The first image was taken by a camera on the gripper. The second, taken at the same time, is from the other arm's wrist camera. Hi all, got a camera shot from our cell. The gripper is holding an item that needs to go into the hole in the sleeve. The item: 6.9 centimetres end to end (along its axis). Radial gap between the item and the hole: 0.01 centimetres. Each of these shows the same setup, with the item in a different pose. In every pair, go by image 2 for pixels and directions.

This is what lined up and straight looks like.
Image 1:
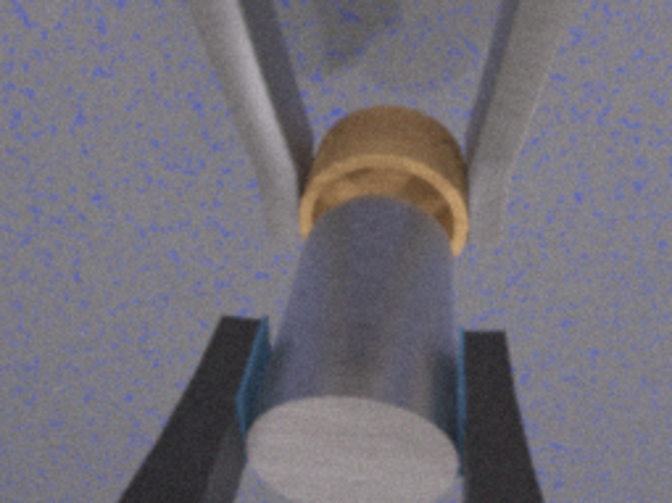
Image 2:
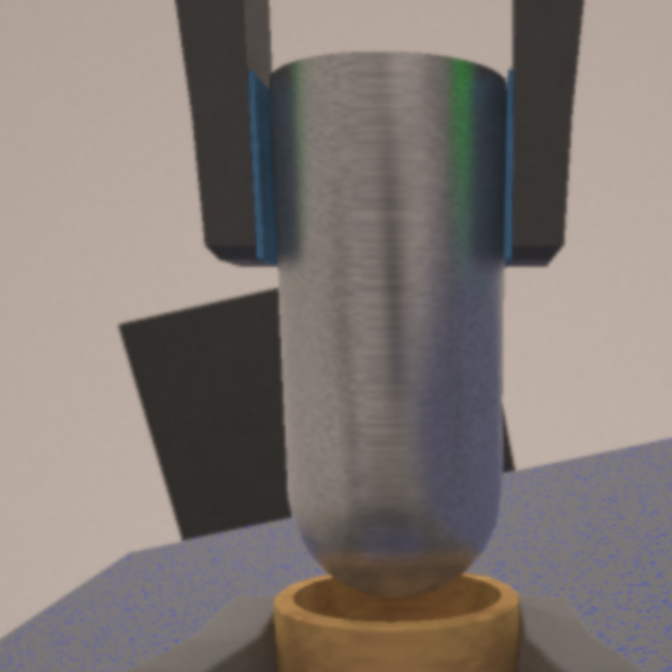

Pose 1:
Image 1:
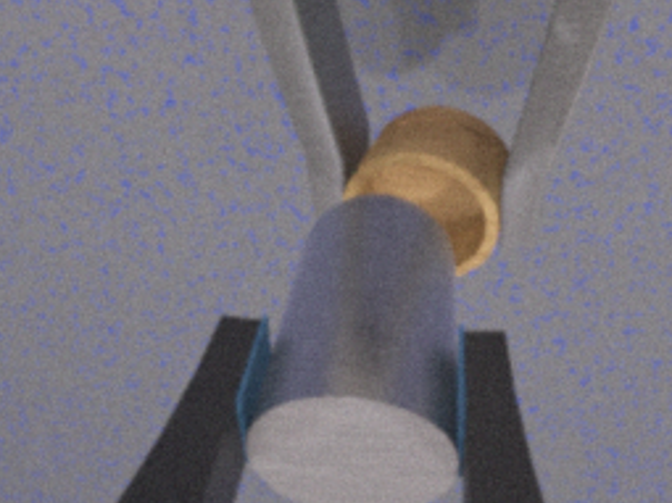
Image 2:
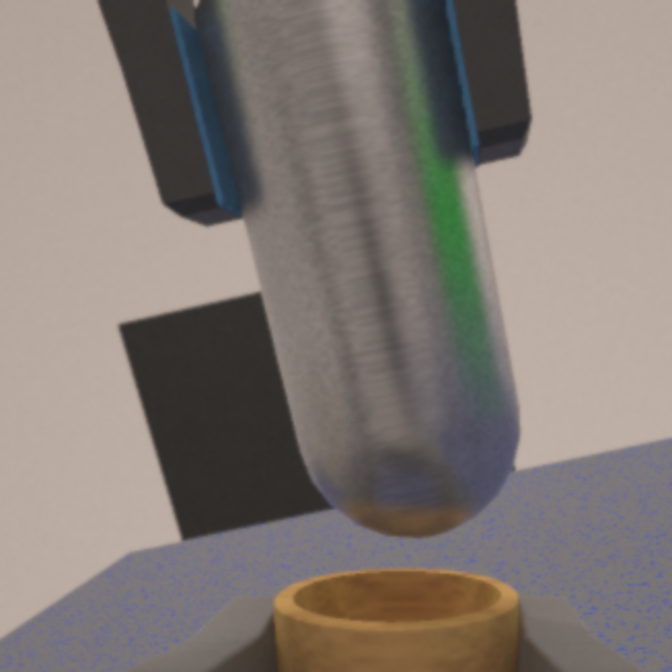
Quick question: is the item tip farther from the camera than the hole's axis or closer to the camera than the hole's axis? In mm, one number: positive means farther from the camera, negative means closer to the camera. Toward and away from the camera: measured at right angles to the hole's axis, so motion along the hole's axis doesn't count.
-4.5

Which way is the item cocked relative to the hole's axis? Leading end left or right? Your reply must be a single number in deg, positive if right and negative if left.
+12
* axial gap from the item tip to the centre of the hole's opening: 10.2 mm

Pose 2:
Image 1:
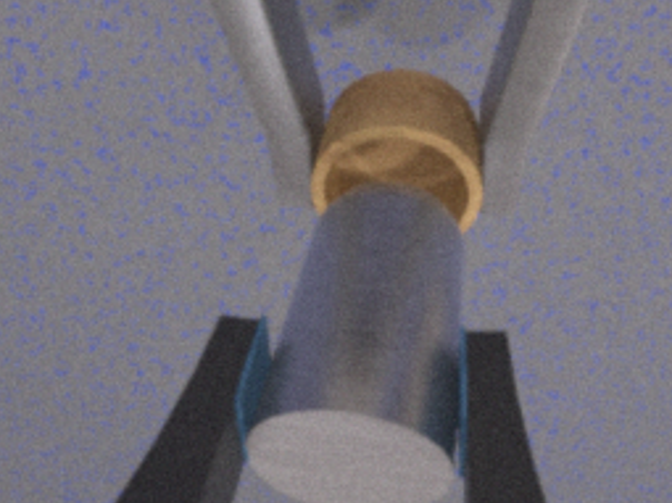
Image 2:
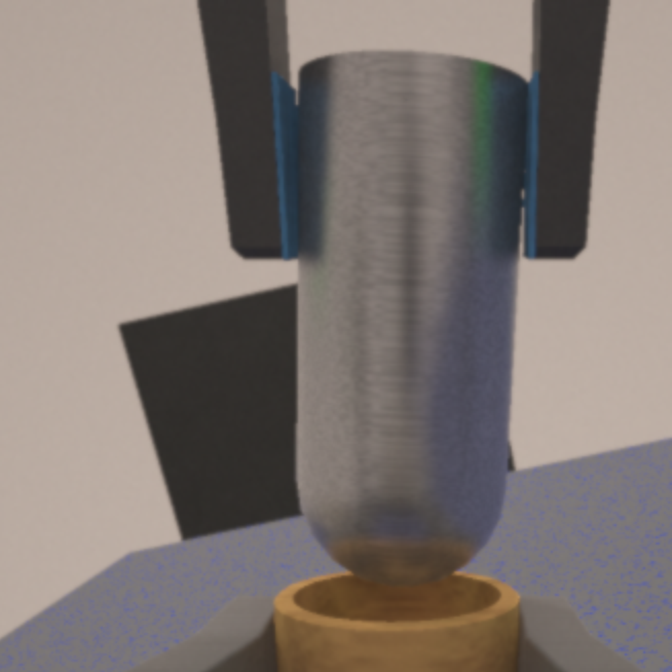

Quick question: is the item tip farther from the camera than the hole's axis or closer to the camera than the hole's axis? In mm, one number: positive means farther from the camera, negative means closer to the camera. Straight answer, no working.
+3.2

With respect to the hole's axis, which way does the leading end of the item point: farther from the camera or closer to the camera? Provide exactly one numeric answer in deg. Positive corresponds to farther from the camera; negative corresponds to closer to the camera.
0

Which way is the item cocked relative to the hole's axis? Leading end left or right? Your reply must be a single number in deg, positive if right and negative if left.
-3
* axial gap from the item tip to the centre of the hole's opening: 1.1 mm
